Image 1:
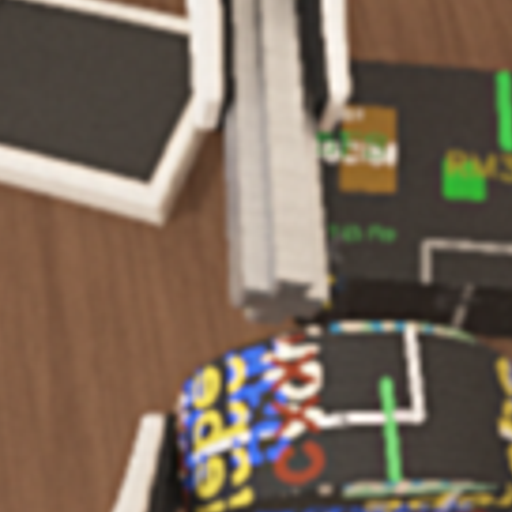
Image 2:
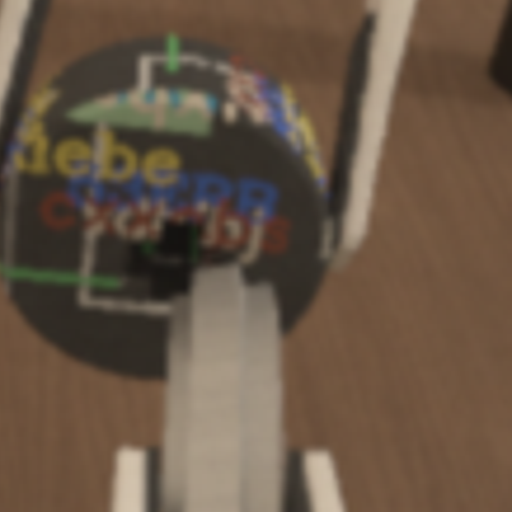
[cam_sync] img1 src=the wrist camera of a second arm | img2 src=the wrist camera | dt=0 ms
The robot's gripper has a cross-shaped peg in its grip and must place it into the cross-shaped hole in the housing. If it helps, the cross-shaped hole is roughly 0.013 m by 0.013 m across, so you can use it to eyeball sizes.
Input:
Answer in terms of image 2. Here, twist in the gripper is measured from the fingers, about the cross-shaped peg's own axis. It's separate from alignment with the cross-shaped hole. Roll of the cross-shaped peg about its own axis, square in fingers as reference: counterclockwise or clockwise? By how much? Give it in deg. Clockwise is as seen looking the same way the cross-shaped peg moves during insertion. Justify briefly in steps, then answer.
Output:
Across its tip, its midline runs from (182, 310) to (268, 298)
Square in the fingers, that would run from (181, 302) to (269, 306)
So it's rolled about 13° counterclockwise
So: 13 degrees counterclockwise

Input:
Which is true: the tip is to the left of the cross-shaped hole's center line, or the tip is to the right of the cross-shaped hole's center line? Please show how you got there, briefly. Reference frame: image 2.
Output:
Tip at (225, 304), cross-shaped hole at (177, 265)
Gap along the axis ≈ 12.1 mm
Pushed straight in, it lands at (223, 254)
Its miss has a component of 46.5 px right
Scale that way ≈ 7.56 px/mm
Offset = 46.5 / 7.56 = 6.2 mm
So: right

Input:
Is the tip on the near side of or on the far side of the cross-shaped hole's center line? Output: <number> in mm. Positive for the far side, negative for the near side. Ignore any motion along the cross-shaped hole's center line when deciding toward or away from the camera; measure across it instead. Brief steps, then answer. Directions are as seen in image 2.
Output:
Image 2: tip at (225, 304), cross-shaped hole at (177, 265)
Image 1: tip at (279, 306), cross-shaped hole at (327, 394)
Let g be the gap along the axis, d the offset away from image 2's camera, and s the offset to the right in image 2
s ≈ 6.1 mm
In image 2 it looks 4.8 mm out along the axis: 0.53 g + 0.85 d - 0.03 s = 4.8
In image 1 it looks 12.5 mm out along the axis: 0.94 g - 0.33 d + 0.09 s = 12.5
Solving: g = 12.1 mm, d = -1.7 mm
So: -1.7

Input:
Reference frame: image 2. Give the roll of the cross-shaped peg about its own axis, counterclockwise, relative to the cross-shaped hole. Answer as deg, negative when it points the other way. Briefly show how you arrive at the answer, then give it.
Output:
Across its tip, its midline runs from (182, 310) to (268, 298)
Matched to the cross-shaped hole, that would run from (182, 299) to (268, 309)
So it's rolled about 19° counterclockwise
So: +19

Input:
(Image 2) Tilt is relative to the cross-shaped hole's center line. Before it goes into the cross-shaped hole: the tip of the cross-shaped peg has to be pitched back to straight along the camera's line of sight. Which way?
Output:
Away from the lens

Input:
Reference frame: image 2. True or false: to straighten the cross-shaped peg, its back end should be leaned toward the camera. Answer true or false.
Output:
true
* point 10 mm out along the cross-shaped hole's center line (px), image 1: (321, 326)
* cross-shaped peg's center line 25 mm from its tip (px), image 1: (271, 159)
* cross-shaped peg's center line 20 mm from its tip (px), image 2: (225, 410)
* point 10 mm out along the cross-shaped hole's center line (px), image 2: (176, 306)
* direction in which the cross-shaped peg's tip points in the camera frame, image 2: [0.02, -0.70, 0.71]
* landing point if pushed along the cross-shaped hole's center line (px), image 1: (285, 389)

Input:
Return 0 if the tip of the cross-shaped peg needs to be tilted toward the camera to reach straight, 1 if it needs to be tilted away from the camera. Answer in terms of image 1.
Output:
1

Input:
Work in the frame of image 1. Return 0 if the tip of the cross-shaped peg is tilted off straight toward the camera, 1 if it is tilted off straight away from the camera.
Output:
0
